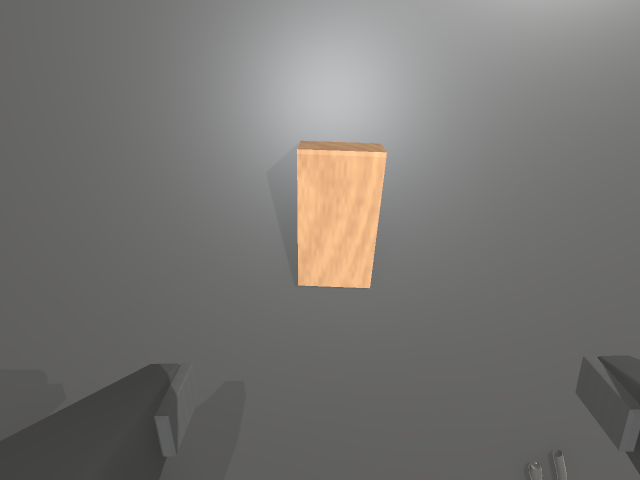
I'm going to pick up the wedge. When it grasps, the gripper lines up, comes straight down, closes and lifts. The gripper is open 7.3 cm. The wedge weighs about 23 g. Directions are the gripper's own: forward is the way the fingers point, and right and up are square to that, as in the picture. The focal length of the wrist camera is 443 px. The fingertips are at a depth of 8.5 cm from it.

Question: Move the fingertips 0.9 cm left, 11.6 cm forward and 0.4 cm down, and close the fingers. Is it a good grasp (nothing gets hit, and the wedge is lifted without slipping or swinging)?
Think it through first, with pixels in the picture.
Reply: Open fingertips: (252, 216) and (418, 211)
Their height above the table: 2.4 cm
Way in: clear.
Between the pads: nothing. They close 0.6 cm short of it.
Answer: No

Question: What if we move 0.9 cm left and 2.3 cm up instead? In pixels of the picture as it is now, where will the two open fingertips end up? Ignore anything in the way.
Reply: (130, 276) and (548, 266)

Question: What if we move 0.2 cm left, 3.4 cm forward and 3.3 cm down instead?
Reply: (239, 396) and (491, 392)

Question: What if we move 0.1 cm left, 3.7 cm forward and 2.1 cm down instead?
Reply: (238, 356) and (493, 351)

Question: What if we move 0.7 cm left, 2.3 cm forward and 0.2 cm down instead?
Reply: (197, 324) and (497, 318)

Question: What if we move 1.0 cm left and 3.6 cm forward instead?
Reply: (197, 293) and (468, 287)

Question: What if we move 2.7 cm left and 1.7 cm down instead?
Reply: (80, 447) and (428, 443)

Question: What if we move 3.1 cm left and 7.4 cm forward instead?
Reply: (169, 243) and (375, 238)

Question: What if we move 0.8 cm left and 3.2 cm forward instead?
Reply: (201, 300) and (481, 294)
